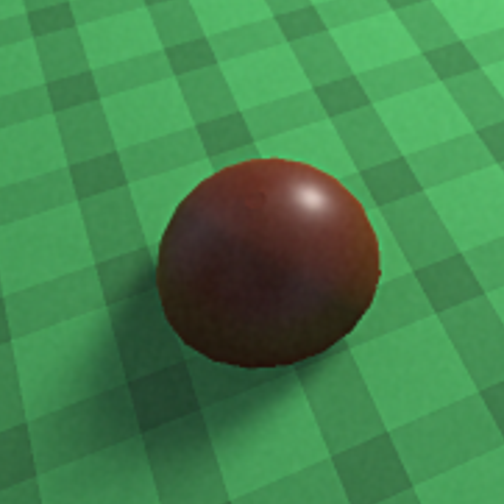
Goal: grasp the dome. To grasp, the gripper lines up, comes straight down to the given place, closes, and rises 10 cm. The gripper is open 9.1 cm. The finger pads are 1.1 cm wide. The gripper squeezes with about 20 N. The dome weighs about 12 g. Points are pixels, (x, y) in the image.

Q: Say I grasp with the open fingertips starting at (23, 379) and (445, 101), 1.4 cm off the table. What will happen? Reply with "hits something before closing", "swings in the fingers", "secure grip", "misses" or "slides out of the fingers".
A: slides out of the fingers
